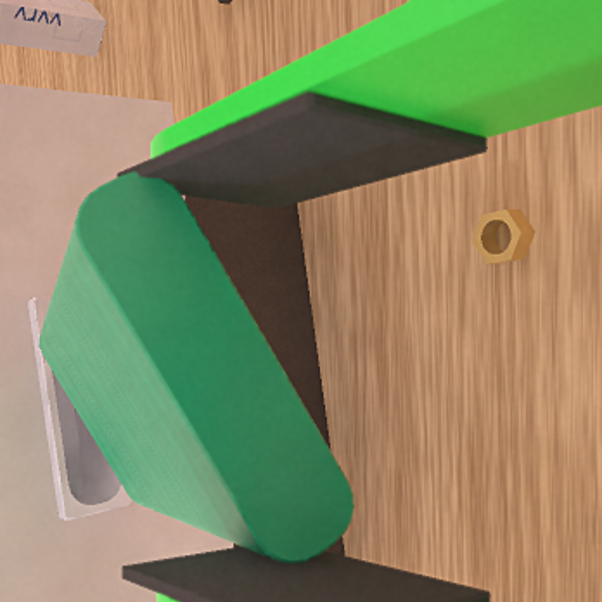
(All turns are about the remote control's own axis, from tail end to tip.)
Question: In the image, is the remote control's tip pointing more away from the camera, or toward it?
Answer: Away

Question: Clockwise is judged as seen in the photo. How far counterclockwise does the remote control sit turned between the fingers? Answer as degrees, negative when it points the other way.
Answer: 29.7

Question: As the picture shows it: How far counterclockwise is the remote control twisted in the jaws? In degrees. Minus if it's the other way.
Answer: 29.7

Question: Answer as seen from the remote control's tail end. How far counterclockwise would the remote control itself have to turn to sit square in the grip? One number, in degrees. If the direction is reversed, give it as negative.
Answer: -29.7

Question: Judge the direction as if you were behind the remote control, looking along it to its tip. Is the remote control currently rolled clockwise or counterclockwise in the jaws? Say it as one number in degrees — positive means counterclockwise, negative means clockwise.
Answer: 29.7
